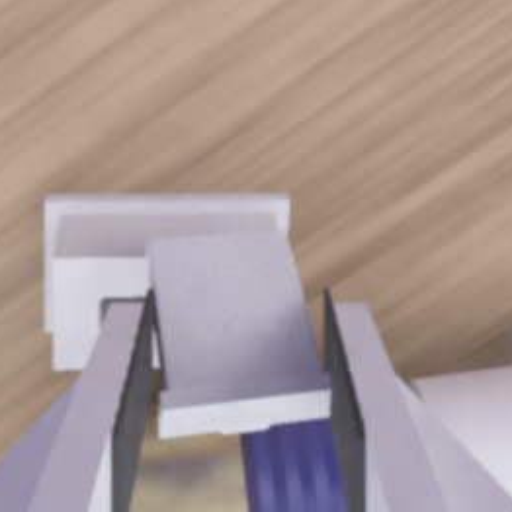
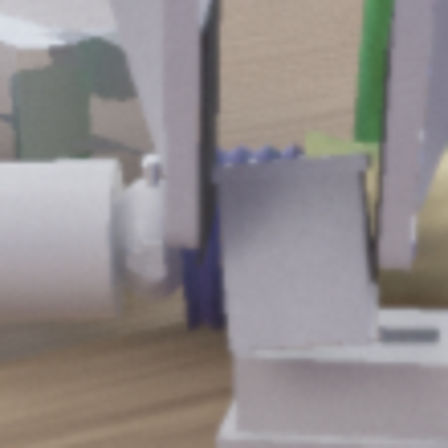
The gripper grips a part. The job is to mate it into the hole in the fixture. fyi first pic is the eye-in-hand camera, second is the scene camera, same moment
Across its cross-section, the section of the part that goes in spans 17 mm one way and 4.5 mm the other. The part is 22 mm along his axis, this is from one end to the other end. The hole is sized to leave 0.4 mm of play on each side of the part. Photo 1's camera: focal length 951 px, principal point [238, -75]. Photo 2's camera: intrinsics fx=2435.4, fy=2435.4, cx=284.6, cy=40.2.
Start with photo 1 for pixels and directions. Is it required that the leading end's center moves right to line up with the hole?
no
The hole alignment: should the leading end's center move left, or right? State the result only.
left
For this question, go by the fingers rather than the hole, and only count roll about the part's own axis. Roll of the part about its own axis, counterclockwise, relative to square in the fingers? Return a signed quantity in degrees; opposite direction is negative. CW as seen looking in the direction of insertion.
-6
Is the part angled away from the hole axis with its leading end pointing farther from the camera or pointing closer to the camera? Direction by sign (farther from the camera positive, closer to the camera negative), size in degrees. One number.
-17
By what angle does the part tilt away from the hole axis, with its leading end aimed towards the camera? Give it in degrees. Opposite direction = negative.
17
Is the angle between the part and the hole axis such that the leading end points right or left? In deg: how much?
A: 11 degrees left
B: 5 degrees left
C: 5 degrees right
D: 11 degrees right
B
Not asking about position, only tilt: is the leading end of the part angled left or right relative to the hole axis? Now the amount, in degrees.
5 degrees left
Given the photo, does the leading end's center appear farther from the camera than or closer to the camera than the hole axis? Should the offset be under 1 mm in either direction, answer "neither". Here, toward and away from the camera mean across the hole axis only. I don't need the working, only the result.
closer
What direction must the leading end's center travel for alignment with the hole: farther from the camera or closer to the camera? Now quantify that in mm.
12 mm farther
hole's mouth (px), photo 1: [168, 313]
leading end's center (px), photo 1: [215, 244]
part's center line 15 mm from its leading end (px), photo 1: [237, 355]
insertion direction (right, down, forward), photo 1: [-0.09, -0.28, 0.96]
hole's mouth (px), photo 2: [366, 334]
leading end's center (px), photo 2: [305, 346]
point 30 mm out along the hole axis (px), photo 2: [361, 94]
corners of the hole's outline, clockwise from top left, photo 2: [296, 323], [441, 328], [437, 345], [289, 339]
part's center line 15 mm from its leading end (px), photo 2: [294, 216]
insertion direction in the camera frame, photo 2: [0.03, 0.97, 0.26]
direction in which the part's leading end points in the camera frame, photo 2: [0.09, 1.00, -0.04]
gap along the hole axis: 3 mm
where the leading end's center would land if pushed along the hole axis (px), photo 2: [306, 372]
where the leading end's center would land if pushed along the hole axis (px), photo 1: [213, 228]
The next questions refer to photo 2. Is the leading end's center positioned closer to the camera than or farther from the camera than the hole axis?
closer
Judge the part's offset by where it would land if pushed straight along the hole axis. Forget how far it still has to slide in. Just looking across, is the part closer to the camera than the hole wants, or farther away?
closer
